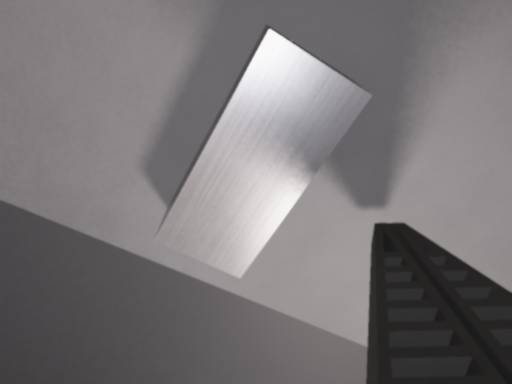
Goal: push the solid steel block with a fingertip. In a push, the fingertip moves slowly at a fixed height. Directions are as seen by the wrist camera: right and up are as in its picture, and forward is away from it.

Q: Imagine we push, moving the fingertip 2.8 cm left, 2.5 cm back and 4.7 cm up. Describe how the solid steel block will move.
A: It slides, and turns counterclockwise by about 25° (seen from above).

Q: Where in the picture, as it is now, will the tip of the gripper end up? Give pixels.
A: (319, 75)

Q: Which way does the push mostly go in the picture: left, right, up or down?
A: up
